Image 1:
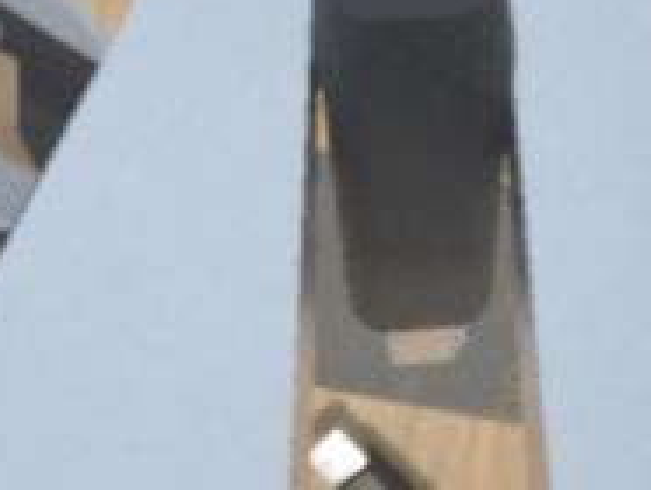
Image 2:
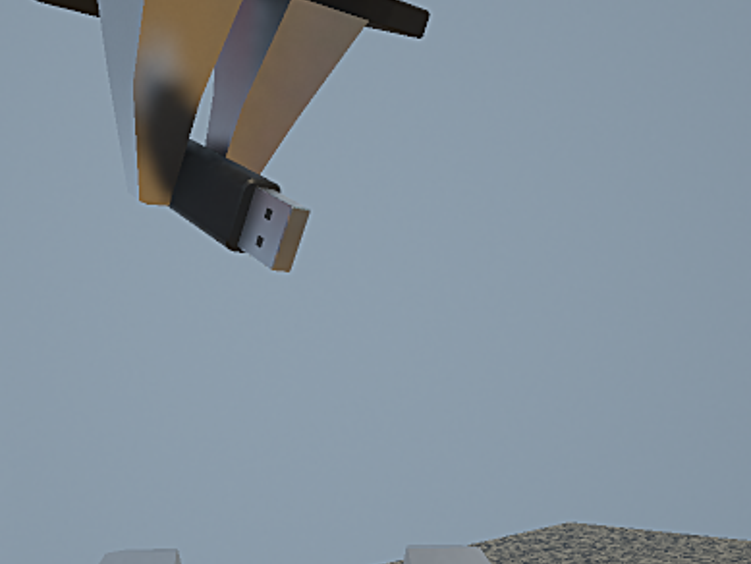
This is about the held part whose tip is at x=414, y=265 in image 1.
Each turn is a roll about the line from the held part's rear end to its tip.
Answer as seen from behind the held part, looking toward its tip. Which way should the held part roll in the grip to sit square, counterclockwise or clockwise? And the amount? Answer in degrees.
4° clockwise
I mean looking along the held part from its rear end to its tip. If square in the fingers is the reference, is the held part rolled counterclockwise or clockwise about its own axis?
counterclockwise
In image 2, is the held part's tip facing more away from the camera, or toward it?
toward
